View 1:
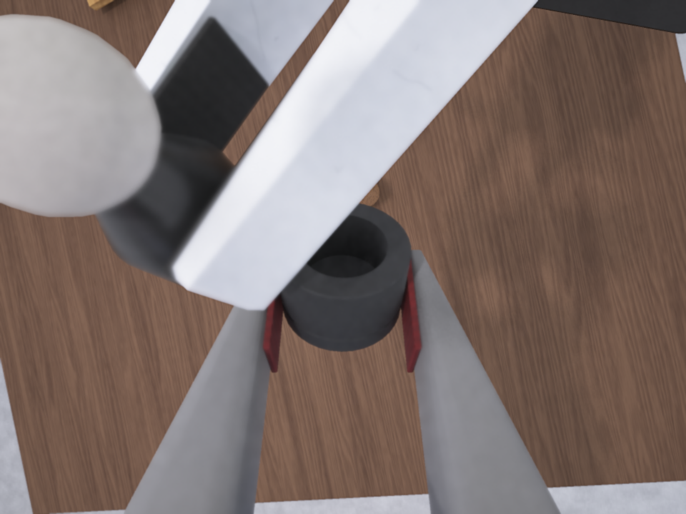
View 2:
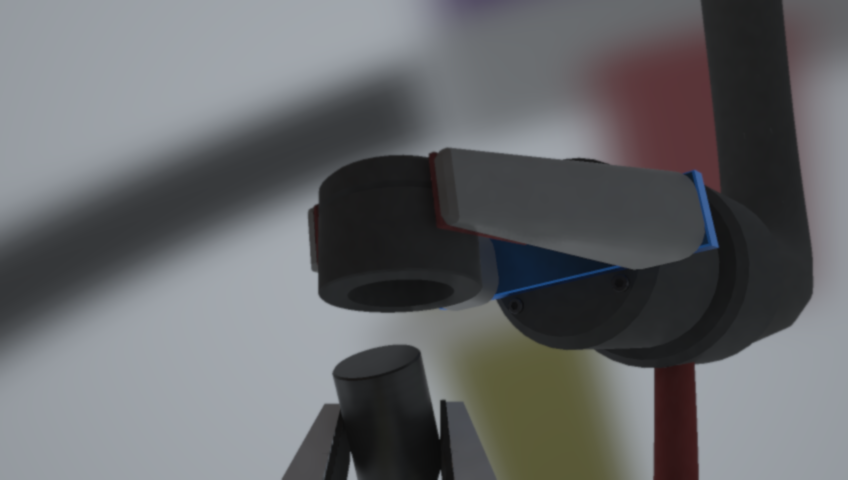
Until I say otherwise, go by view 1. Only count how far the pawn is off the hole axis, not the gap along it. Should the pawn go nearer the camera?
No

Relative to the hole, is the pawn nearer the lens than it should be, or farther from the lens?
Nearer

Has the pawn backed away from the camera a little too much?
No

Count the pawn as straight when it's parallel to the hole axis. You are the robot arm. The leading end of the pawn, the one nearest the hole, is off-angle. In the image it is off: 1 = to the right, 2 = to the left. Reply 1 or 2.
1

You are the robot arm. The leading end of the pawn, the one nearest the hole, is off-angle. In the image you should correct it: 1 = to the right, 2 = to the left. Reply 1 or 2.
2

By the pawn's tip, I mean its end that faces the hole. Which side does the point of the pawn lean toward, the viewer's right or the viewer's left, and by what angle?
The viewer's right, 15°

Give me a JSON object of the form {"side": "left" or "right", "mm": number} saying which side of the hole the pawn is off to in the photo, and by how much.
{"side": "left", "mm": 23}

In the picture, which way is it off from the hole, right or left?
left

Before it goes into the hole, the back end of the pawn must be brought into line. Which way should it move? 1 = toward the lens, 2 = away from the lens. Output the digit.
2

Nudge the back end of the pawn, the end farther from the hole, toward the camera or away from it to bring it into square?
Away from it
